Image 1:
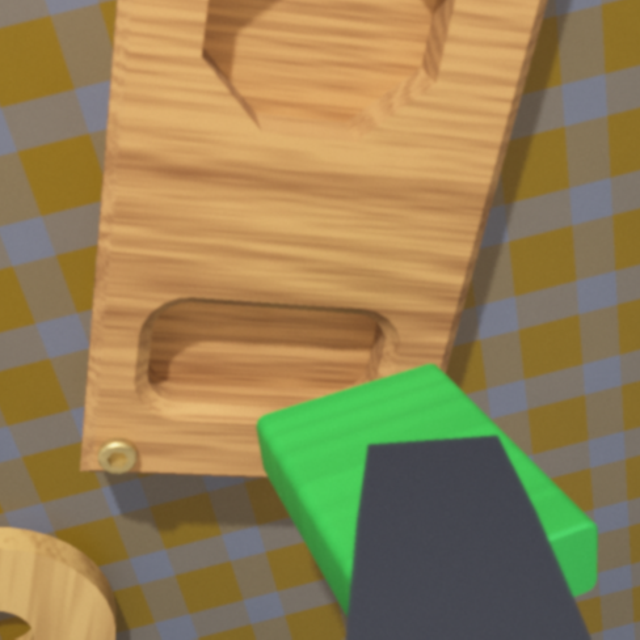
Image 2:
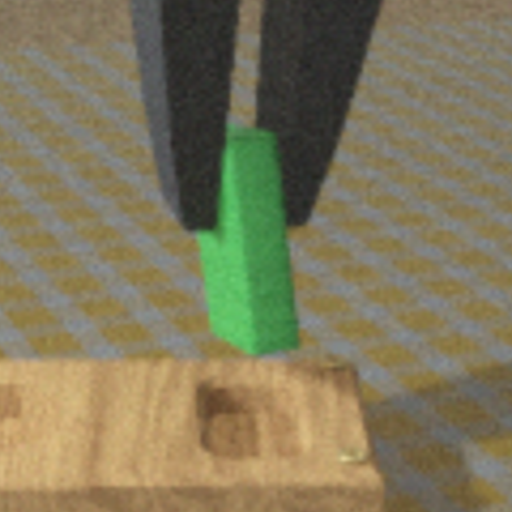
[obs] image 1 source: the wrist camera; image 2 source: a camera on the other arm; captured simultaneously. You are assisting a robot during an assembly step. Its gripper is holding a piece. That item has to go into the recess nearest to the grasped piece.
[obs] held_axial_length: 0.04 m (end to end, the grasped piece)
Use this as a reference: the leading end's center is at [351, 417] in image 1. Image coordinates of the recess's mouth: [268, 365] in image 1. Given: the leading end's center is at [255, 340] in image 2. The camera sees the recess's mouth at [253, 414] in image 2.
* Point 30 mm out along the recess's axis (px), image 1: [297, 495]
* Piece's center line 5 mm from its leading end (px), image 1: [364, 434]
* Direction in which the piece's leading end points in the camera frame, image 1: [-0.32, -0.39, 0.86]
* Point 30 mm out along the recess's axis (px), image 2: [251, 267]
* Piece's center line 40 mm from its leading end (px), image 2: [228, 131]
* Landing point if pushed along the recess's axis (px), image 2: [255, 391]
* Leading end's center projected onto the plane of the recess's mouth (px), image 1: [337, 375]

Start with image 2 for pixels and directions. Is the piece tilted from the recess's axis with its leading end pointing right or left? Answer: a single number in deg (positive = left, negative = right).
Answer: -6

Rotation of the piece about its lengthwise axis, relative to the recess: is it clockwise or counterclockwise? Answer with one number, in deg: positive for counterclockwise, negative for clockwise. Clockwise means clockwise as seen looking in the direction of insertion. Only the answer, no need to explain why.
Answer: 16

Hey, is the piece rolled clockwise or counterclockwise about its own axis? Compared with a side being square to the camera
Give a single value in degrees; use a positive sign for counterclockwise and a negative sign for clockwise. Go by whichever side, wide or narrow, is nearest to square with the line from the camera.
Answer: 16

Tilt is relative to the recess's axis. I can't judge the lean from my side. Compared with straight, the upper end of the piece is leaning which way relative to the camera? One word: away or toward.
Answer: away

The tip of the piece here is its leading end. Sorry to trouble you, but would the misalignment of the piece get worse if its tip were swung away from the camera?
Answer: No

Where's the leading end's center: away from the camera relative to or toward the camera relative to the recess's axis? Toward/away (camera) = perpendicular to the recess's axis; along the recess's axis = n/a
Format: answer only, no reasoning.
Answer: Away
